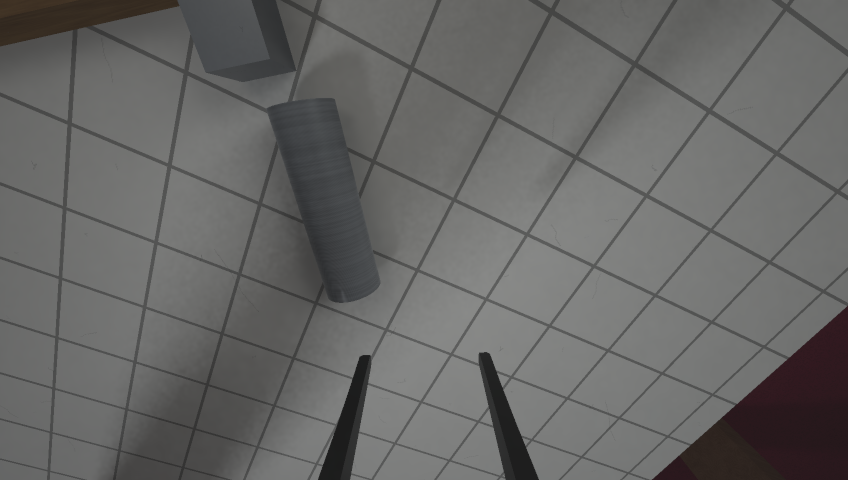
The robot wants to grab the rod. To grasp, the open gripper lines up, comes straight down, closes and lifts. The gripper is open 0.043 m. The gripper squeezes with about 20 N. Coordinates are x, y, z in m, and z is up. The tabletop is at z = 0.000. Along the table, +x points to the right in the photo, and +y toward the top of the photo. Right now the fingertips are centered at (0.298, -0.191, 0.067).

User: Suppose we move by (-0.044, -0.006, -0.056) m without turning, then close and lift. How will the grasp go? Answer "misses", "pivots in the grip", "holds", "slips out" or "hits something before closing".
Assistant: misses

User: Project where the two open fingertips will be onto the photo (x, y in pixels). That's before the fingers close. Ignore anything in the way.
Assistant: (310, 297) and (384, 295)

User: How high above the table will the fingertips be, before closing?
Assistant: 0.011 m

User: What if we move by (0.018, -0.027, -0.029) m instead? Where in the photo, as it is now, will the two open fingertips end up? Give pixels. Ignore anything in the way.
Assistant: (418, 359) and (500, 357)

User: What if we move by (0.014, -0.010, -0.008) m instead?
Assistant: (406, 364) and (504, 361)

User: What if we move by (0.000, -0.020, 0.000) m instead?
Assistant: (373, 395) and (475, 393)

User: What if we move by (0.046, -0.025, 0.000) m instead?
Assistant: (480, 404) and (580, 401)

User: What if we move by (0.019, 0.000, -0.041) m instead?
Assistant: (418, 302) and (500, 300)

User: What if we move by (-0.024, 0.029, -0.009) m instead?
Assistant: (308, 283) and (417, 280)

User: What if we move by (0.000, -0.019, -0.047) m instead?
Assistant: (385, 325) and (461, 323)
